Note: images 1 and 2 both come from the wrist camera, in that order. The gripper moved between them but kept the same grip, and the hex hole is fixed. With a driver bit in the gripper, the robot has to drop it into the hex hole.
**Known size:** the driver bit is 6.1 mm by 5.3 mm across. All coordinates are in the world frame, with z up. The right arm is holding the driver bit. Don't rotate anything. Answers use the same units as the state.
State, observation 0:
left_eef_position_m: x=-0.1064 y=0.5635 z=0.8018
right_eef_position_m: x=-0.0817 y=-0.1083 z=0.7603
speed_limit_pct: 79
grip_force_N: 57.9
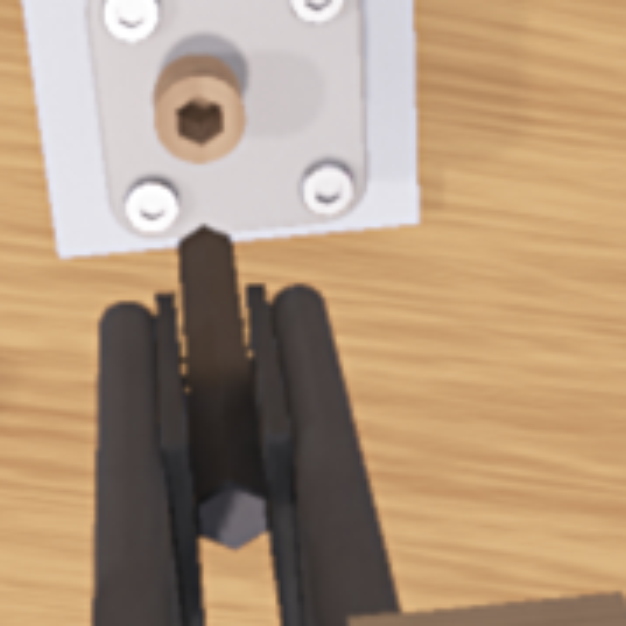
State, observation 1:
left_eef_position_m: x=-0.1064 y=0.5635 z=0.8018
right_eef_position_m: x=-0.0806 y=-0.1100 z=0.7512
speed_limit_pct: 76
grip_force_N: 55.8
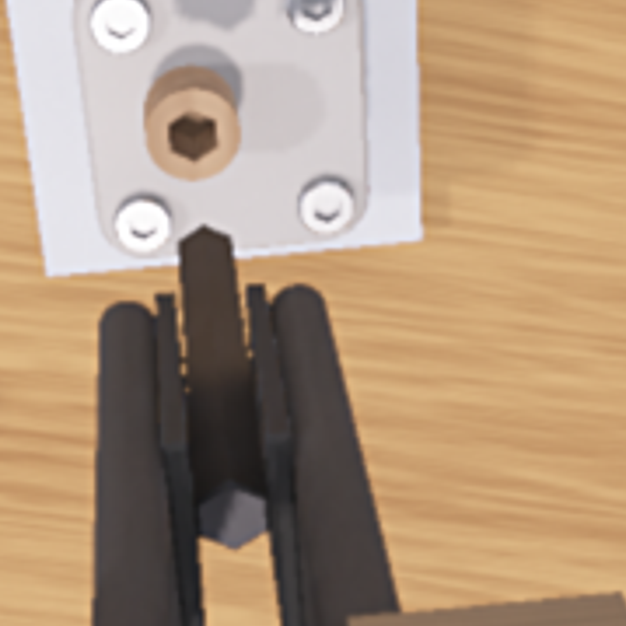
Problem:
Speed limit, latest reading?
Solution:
76%

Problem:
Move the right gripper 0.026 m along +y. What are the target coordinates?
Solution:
x=-0.0806 y=-0.0840 z=0.7512
